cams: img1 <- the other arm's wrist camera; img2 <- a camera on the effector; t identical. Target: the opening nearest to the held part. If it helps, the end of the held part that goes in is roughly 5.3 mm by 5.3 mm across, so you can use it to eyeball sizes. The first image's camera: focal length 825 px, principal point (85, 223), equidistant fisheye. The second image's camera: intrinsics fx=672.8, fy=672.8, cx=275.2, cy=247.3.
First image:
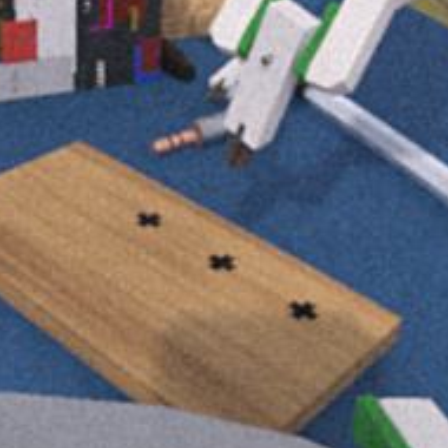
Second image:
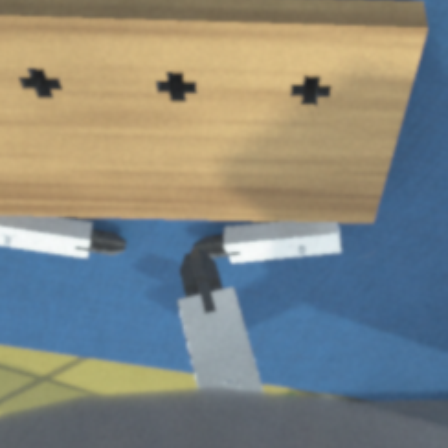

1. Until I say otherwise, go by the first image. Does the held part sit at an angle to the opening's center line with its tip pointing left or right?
Left

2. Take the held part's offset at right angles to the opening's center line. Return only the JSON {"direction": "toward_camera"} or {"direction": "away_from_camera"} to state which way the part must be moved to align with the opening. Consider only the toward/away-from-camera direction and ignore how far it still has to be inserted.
{"direction": "away_from_camera"}

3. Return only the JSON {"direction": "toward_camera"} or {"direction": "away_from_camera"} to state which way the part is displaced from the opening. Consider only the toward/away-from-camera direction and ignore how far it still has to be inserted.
{"direction": "toward_camera"}

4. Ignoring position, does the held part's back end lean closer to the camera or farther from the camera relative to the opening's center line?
Closer
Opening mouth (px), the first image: (221, 262)
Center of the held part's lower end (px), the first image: (233, 165)
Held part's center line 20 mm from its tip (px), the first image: (268, 81)
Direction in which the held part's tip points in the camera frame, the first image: [-0.19, 0.68, 0.71]
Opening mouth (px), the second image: (176, 87)
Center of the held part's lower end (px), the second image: (193, 253)
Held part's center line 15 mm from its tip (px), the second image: (218, 344)
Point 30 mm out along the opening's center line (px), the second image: (158, 244)
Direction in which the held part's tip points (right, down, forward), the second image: [-0.28, -0.82, 0.50]
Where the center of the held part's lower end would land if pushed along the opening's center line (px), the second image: (204, 113)
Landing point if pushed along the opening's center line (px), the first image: (219, 283)

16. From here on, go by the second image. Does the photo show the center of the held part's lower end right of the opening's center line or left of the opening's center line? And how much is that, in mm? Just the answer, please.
5.0 mm right

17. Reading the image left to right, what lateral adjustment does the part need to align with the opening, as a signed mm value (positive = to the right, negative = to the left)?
-5.0 mm

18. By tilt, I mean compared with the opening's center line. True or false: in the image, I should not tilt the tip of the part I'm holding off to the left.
True

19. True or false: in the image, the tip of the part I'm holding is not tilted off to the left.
False
